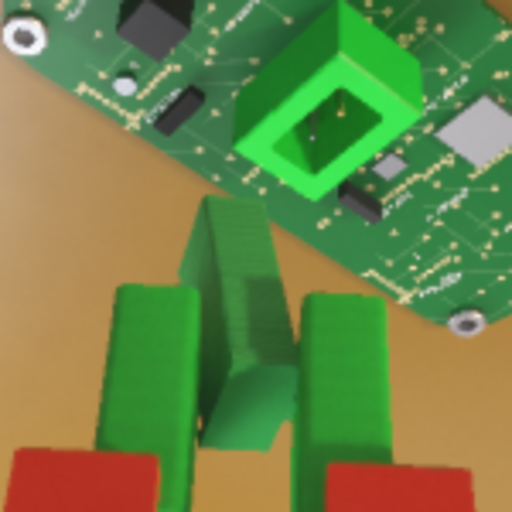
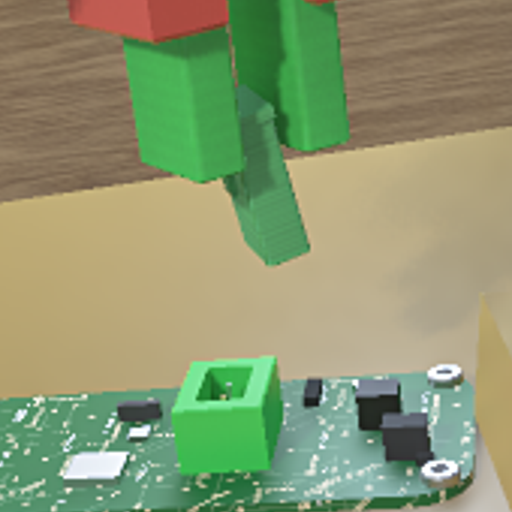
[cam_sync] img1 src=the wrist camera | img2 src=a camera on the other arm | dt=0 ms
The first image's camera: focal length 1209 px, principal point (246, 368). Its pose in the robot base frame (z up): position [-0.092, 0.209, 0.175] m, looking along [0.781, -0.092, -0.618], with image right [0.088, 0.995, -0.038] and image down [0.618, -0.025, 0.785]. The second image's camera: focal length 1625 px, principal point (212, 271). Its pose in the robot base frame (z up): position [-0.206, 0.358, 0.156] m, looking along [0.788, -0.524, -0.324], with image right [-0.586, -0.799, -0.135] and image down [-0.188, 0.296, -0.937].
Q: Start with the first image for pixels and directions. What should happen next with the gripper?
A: Tilt the grasped object's back end 10 deg left, pivoting on its tip. Roll it 25 deg clockwise, as seen from its back end. Shift the grasped object 14.2 mm right and 1.2 mm farther from the camera. Then push it straight in.

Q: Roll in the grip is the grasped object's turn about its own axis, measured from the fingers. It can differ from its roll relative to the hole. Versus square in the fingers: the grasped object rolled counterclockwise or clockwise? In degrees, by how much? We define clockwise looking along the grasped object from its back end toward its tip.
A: 14 deg clockwise
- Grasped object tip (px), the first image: (220, 237)
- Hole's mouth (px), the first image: (326, 133)
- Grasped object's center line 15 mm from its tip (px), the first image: (235, 322)
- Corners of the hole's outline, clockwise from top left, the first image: (267, 147), (340, 84), (386, 118), (313, 178)
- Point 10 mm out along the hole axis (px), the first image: (326, 180)
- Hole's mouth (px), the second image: (225, 383)
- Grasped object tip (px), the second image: (277, 246)
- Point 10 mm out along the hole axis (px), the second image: (217, 332)
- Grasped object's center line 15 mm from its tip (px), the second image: (255, 173)
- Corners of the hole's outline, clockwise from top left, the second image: (207, 367), (254, 364), (243, 398), (194, 402)
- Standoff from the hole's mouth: 22.8 mm
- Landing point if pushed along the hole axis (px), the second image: (292, 361)
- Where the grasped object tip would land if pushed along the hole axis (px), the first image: (228, 123)
